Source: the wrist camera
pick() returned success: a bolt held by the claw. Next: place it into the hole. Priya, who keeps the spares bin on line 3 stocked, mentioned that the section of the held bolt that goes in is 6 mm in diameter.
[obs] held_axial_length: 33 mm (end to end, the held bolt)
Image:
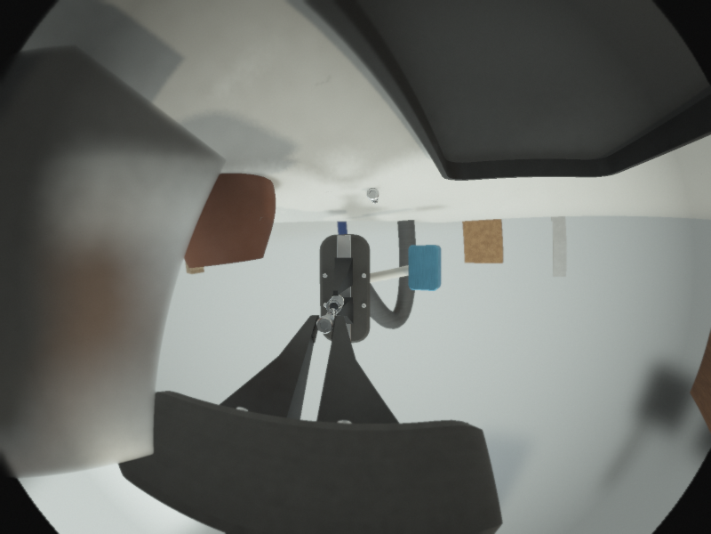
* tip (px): [332, 312]
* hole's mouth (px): [333, 306]
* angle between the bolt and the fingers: 27.2°
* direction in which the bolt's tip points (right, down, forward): [0.05, -0.04, 1.00]
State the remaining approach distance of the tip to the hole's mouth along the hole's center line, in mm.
Unclear from nearly end-on: about 6 to 26 mm. A side view would help.
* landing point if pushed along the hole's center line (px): [336, 306]
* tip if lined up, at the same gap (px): [329, 313]
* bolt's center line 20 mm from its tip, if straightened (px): [328, 319]
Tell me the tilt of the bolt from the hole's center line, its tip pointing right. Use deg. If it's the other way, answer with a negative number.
0.0
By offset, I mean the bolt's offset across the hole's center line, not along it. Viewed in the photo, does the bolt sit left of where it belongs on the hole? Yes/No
No
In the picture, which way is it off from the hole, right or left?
right
